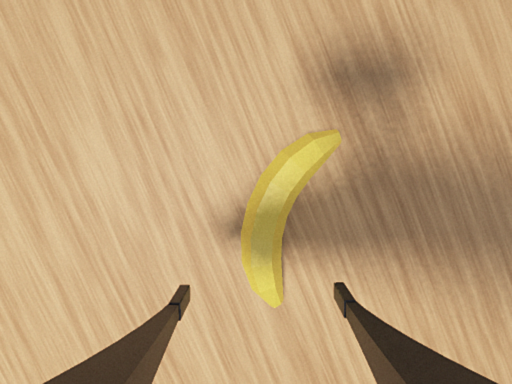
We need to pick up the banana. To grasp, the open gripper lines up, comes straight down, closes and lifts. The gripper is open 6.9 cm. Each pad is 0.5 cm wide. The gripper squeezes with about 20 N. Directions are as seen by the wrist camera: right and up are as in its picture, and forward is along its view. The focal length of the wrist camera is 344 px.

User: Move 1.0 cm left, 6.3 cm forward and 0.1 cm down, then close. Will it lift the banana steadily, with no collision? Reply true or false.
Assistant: false

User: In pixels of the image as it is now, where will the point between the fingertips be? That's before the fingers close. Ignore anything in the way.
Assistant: (244, 264)

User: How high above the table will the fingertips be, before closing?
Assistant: 2.9 cm
